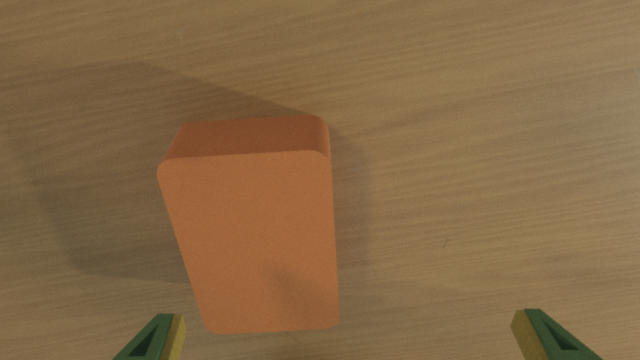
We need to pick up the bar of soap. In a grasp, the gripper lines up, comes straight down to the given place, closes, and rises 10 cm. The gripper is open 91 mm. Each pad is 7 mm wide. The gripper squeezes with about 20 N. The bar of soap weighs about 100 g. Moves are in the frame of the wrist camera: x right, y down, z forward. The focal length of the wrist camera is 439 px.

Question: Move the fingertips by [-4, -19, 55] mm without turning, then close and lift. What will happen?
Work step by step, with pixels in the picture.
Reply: Open fingertips: [218, 229] and [443, 227]
Their height above the table: 10 mm
Way in: a finger hits the bar of soap at [210, 262].
Answer: A finger hits the bar of soap on the way in.
